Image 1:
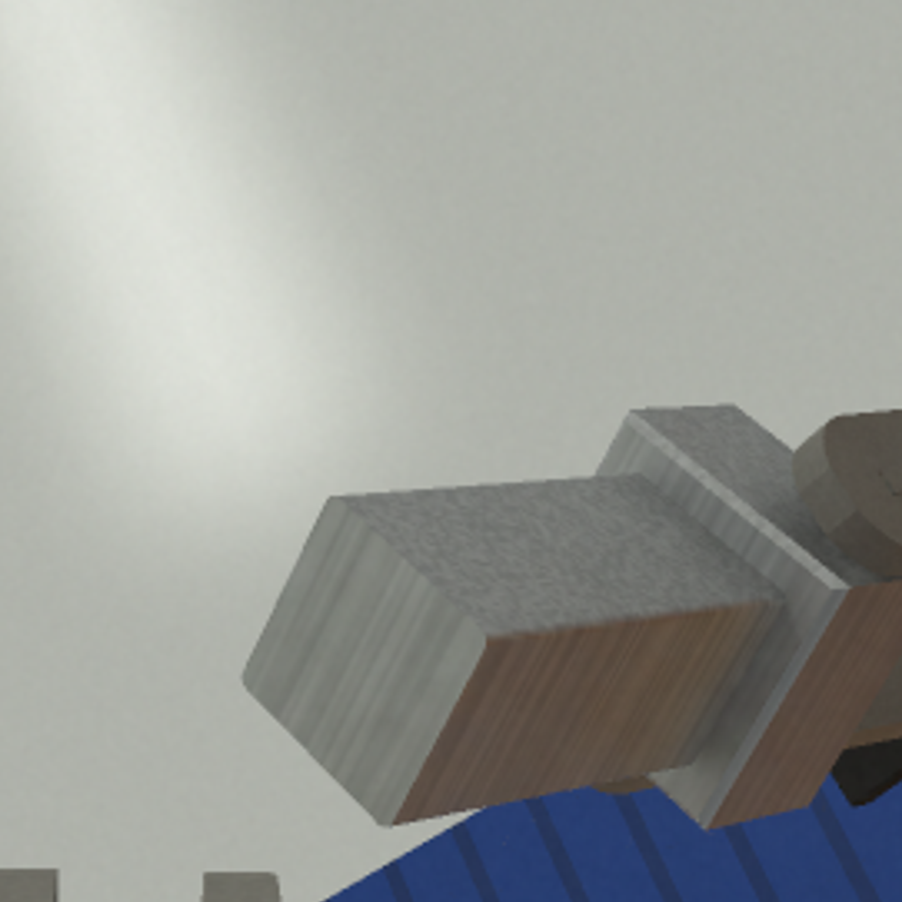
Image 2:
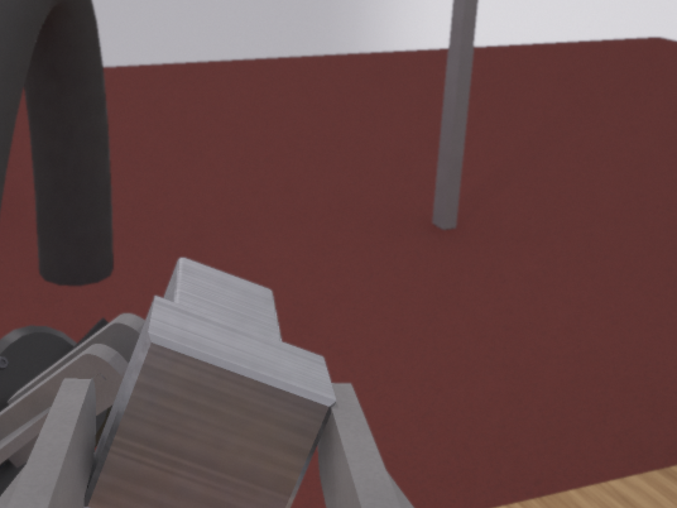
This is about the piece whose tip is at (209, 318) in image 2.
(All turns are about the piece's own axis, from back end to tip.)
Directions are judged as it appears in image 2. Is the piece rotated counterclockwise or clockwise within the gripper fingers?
Clockwise

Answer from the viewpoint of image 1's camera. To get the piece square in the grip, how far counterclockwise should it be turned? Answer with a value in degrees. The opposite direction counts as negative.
-19.9

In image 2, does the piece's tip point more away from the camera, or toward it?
Away

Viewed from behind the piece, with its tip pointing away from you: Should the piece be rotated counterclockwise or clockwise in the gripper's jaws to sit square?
Counterclockwise
